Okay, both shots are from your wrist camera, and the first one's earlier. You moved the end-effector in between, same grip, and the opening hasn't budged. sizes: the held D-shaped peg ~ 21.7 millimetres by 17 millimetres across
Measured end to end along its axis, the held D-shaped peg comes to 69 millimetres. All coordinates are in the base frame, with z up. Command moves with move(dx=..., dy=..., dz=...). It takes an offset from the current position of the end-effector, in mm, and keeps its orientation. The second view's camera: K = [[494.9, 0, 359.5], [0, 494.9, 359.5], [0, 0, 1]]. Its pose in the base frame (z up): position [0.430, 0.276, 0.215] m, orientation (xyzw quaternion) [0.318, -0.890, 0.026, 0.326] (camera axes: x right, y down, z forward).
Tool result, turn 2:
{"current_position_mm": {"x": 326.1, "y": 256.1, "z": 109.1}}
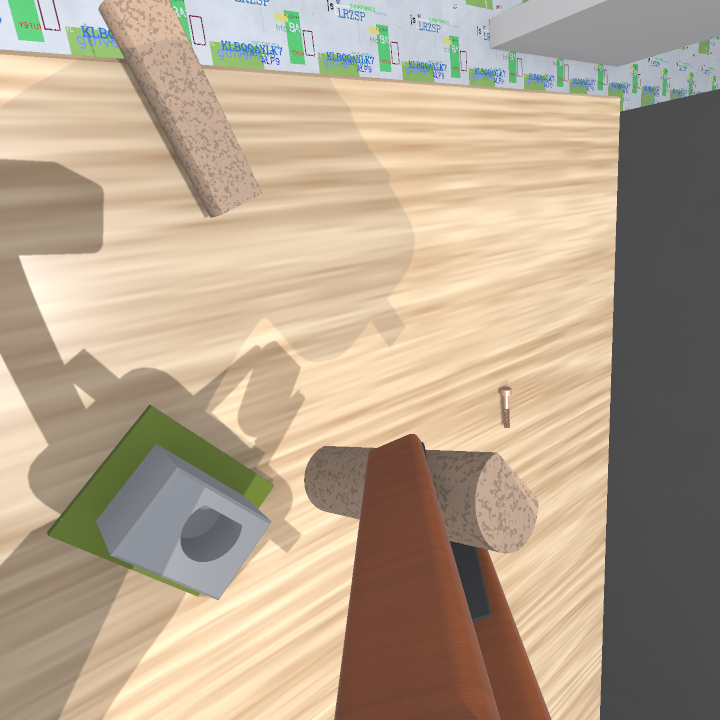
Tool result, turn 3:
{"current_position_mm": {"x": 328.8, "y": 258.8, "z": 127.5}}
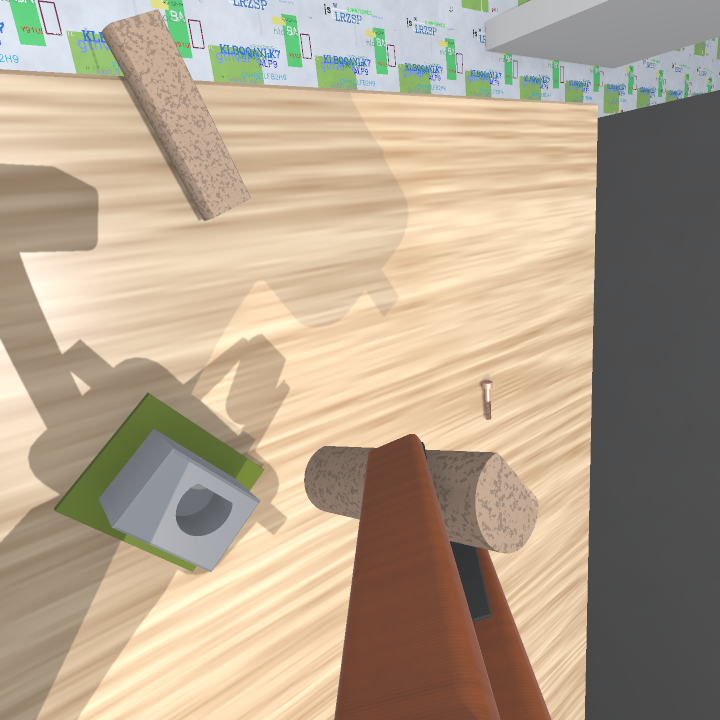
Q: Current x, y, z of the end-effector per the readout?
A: {"x": 328.8, "y": 258.8, "z": 127.5}

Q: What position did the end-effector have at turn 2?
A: {"x": 326.1, "y": 256.1, "z": 109.1}

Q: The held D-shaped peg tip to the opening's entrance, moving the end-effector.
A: move(dx=-1.7, dy=36.7, dz=-57.0)
